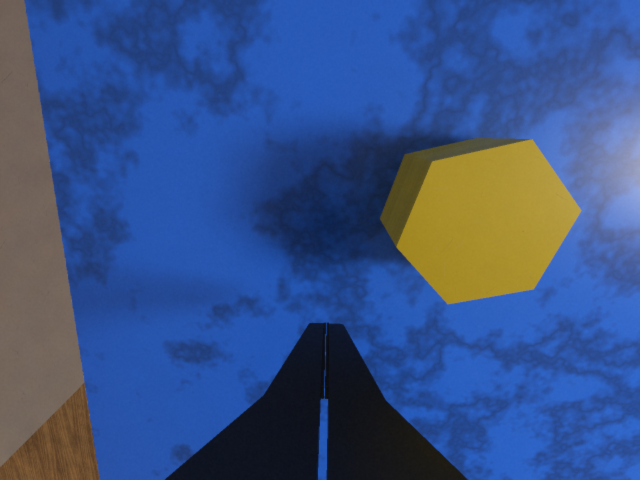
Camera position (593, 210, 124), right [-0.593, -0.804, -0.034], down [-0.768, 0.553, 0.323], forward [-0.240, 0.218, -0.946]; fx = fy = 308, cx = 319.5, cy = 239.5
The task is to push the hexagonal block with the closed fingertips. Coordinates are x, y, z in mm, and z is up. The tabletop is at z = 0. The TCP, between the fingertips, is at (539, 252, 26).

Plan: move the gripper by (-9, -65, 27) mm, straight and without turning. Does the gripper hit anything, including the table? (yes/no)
no

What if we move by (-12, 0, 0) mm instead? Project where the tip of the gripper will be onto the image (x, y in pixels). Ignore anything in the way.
(344, 349)
